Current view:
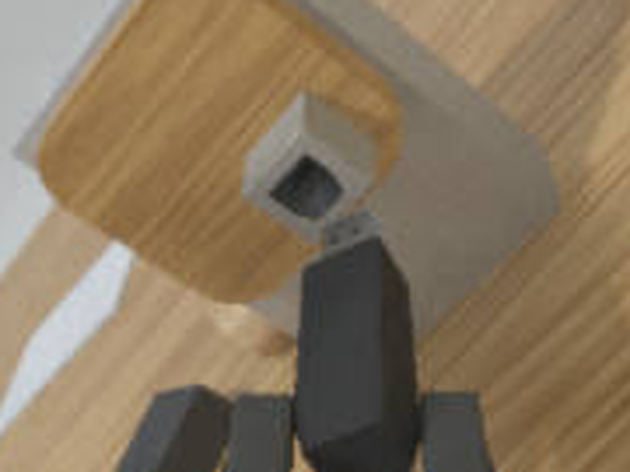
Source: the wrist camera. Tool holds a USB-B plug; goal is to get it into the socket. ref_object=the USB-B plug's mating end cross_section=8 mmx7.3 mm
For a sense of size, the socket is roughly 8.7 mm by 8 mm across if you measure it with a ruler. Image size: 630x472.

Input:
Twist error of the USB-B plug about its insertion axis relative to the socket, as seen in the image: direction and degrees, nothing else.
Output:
clockwise 22°
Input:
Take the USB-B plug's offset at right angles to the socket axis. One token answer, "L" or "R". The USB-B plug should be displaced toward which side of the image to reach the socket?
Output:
L
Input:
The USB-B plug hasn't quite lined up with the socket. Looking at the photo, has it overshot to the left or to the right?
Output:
It has overshot to the right.
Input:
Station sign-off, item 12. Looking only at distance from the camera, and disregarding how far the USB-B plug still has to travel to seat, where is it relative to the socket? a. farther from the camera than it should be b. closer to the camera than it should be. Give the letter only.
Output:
a
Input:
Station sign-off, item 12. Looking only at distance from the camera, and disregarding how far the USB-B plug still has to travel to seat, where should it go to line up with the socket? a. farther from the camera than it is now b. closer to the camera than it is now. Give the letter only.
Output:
b
